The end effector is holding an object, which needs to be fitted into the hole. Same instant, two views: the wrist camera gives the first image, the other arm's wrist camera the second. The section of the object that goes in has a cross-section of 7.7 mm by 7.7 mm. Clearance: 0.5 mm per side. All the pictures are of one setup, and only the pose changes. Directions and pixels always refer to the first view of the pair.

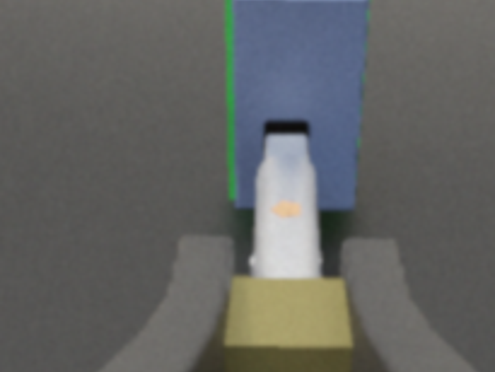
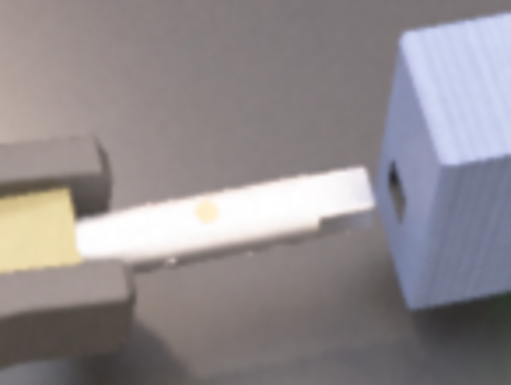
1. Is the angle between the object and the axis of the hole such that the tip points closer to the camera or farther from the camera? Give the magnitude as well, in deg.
0°

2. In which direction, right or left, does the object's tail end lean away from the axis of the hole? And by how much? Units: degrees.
0°

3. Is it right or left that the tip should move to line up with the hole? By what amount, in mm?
0 mm

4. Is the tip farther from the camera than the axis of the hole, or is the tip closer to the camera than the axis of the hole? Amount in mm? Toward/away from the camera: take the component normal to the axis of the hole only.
0 mm
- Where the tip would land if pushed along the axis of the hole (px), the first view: (286, 140)

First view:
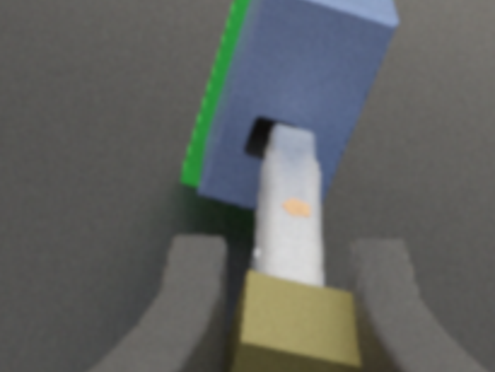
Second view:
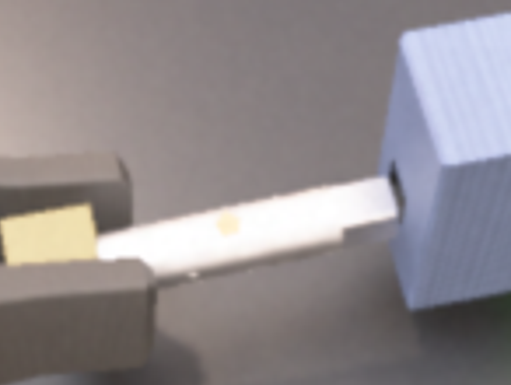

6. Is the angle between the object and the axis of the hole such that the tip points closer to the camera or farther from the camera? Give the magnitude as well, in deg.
Closer, 2°

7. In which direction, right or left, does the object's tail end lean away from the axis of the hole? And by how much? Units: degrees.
Left, 1°

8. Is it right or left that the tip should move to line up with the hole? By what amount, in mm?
Left, 3 mm

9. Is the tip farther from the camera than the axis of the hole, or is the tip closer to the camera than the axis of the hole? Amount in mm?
0 mm
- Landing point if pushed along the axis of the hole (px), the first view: (289, 140)

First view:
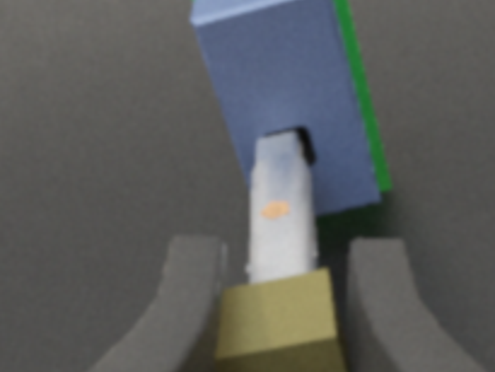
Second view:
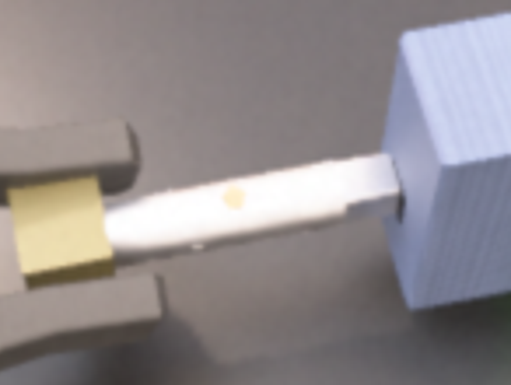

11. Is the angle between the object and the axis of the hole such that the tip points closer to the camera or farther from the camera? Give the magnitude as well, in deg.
0°

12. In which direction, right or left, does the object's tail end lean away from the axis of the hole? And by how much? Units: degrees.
0°

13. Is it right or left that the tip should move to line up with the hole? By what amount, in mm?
Right, 2 mm

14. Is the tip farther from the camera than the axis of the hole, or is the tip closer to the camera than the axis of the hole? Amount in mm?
0 mm
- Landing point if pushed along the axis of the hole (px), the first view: (280, 151)
